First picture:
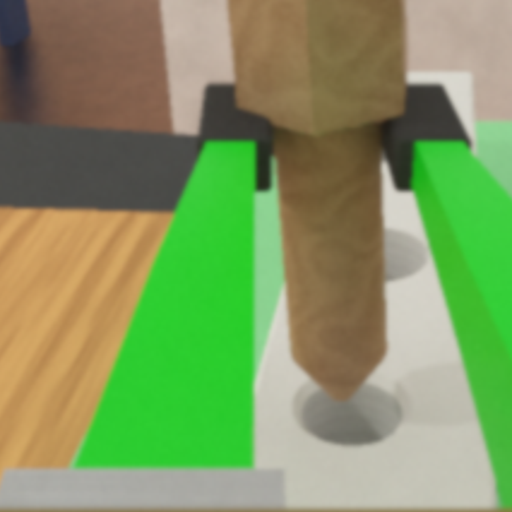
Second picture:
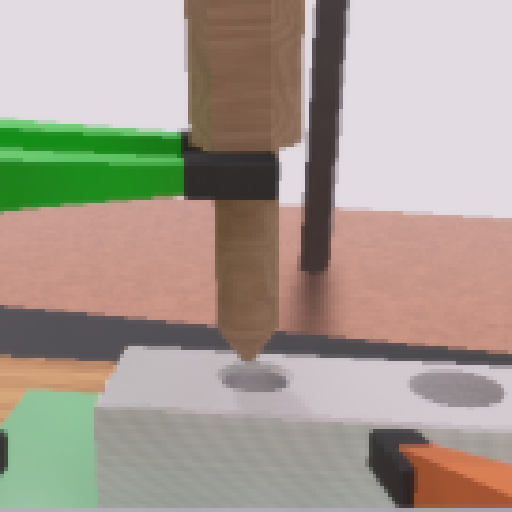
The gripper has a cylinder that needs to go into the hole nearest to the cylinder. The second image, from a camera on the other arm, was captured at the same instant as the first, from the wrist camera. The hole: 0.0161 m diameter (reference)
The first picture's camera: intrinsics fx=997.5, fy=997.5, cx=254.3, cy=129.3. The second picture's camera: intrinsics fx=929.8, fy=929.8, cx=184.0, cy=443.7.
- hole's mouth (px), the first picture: [351, 405]
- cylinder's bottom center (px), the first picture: [341, 393]
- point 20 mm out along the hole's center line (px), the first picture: [348, 298]
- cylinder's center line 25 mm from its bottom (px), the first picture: [333, 258]
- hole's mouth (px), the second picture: [255, 376]
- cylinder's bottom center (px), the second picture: [247, 359]
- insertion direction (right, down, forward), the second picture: [0.00, 0.89, 0.45]
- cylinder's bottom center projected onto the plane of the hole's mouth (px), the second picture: [247, 373]
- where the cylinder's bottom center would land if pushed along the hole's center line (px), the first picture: [341, 413]

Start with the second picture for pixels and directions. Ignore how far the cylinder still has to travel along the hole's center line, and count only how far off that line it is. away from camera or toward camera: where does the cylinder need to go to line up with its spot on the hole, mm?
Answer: toward camera, 1.5 mm

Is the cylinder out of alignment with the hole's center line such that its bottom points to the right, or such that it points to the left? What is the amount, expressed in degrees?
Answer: 3 degrees right

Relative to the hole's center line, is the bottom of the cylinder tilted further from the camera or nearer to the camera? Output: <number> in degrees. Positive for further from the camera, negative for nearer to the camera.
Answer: -1

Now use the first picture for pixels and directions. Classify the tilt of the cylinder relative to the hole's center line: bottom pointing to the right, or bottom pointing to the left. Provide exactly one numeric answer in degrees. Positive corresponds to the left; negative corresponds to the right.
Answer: -1
